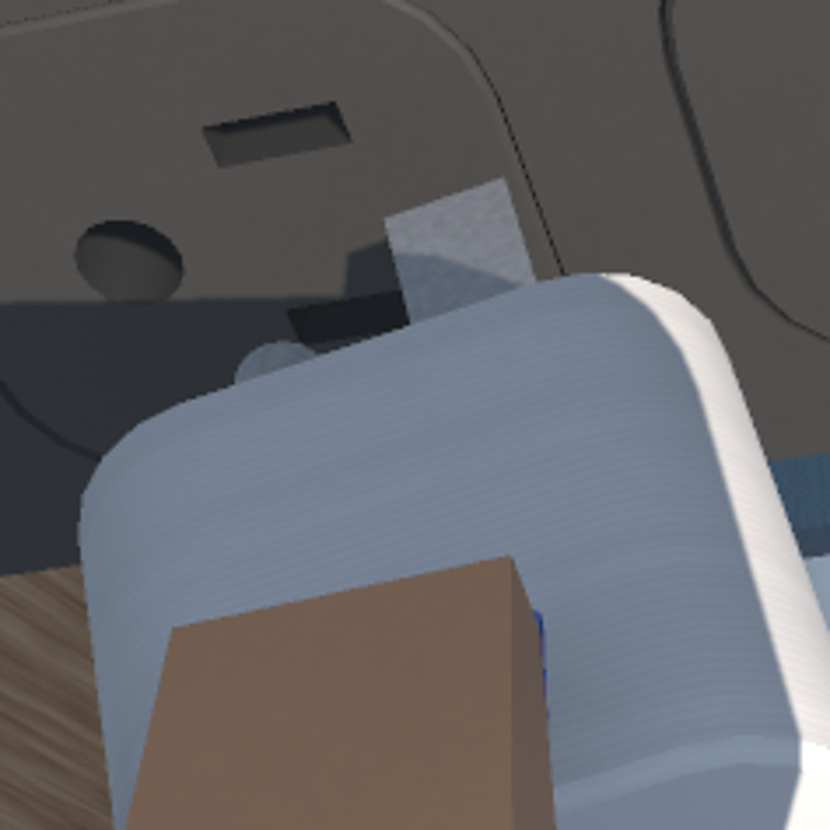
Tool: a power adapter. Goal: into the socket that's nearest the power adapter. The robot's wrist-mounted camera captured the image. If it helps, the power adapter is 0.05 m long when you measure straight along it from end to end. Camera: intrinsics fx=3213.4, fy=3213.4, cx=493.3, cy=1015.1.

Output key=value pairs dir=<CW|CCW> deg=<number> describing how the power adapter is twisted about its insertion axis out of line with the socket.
dir=CW deg=2

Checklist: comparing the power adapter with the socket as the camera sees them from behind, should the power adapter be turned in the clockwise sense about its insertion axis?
No

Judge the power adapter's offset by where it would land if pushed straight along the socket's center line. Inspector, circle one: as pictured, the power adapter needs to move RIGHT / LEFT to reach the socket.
Left

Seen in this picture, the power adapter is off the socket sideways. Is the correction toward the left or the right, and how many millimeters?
Toward the left, 9.1 mm

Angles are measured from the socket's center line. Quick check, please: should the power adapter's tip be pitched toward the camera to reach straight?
Yes

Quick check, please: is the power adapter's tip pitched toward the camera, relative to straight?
No

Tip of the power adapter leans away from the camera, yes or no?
Yes

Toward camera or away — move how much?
4.1 mm away from the camera.

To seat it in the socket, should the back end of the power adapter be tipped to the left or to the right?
left

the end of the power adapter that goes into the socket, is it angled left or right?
left

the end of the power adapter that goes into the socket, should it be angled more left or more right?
right
